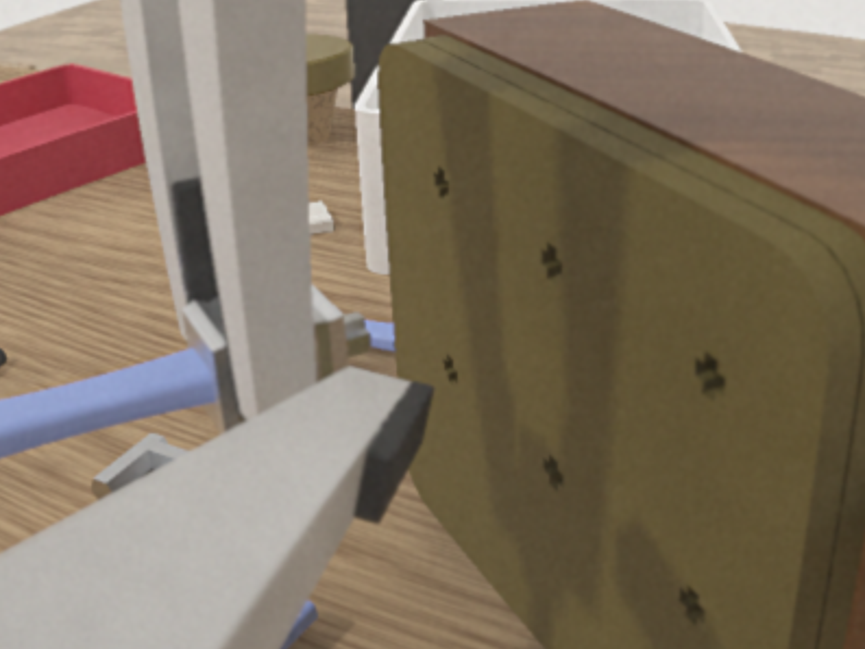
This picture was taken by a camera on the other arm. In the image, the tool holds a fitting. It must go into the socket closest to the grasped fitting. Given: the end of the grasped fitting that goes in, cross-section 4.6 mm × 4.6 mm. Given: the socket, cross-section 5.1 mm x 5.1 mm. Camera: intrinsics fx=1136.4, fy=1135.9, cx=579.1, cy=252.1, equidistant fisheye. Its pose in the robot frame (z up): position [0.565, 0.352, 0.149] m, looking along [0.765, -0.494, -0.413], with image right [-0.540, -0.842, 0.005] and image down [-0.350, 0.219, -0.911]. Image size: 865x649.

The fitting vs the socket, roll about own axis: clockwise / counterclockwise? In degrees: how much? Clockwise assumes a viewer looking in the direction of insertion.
Counterclockwise, 1 degree

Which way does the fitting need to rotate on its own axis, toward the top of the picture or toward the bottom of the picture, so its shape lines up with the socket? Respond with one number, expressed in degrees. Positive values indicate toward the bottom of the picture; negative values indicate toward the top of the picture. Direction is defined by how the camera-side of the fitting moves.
1

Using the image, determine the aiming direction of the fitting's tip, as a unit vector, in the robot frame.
[0.02, -1.00, -0.01]

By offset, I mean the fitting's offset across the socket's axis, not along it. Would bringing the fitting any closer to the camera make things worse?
No

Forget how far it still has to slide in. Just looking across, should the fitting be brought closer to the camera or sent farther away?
closer

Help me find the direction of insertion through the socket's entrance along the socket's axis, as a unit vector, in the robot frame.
[-0.02, -1.00, 0.00]

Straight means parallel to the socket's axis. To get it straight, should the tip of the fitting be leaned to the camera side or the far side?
Lean it 3° to the camera side.

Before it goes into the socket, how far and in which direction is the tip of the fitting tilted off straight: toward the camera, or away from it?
3° away from the camera

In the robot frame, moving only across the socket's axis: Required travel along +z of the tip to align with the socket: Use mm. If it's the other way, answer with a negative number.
2.8

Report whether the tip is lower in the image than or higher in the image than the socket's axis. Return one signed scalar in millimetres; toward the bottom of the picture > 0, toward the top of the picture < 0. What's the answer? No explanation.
2.4

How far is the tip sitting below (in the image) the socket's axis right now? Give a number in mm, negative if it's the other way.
2.4

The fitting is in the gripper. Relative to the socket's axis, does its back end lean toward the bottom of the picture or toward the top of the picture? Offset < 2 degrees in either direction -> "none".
none

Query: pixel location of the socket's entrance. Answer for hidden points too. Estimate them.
[551, 263]

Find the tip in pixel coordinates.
[363, 332]

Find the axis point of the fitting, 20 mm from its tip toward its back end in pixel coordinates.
[201, 375]

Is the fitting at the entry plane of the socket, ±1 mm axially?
No

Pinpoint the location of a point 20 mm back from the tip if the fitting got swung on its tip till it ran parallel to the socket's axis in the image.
[199, 374]

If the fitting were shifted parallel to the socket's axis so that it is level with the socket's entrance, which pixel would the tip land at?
[551, 283]

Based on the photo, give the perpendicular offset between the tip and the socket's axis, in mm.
2.8 mm
